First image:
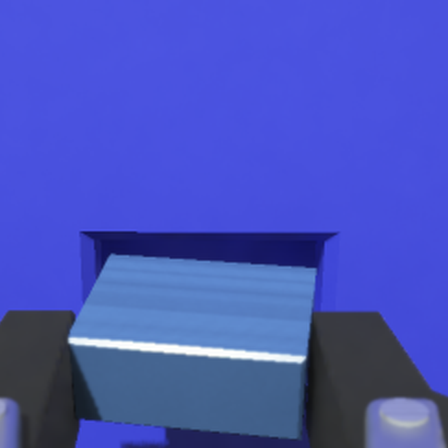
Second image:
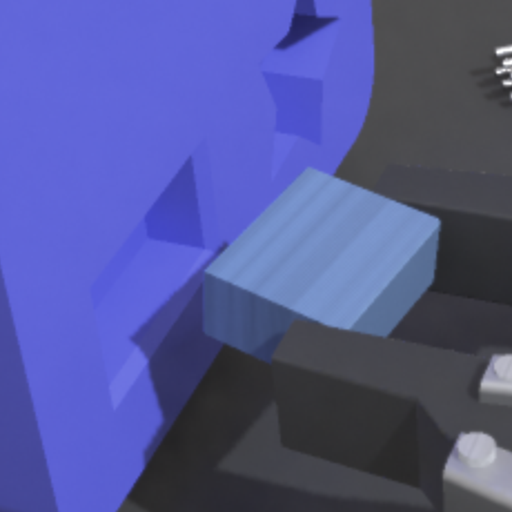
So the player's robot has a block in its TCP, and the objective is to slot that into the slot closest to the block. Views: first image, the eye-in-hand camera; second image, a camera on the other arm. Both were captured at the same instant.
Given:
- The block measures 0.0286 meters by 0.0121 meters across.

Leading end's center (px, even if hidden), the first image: [212, 297]
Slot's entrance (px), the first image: [209, 303]
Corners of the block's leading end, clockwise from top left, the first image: [114, 256], [312, 269], [308, 339], [118, 324]
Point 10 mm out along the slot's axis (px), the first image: [209, 328]
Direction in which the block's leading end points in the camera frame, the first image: [0.16, -0.49, 0.86]
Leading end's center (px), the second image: [254, 247]
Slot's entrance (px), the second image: [161, 269]
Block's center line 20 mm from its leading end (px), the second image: [372, 297]
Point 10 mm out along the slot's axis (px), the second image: [219, 280]
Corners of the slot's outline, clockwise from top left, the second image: [202, 151], [215, 251], [118, 392], [98, 290]
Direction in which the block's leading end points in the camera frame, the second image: [-0.84, -0.37, 0.39]
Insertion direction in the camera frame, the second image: [-0.92, -0.17, 0.36]
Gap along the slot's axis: 16.5 mm
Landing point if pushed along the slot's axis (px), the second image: [155, 229]
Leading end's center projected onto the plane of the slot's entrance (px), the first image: [210, 257]
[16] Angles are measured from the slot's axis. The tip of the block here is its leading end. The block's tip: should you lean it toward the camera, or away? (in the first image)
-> away
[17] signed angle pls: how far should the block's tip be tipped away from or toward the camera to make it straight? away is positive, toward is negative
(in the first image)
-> +6.9°
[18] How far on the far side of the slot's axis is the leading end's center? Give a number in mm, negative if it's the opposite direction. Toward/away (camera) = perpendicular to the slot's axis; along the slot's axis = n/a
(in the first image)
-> -7.7
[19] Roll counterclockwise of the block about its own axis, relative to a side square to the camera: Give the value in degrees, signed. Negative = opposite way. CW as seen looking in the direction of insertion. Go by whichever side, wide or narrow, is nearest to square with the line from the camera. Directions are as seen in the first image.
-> 14.3
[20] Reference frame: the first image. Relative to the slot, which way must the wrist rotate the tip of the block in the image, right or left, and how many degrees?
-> Left, 9.6 degrees
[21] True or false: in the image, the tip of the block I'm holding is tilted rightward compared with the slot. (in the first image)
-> True
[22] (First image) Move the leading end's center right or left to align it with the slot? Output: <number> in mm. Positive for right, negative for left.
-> -0.5
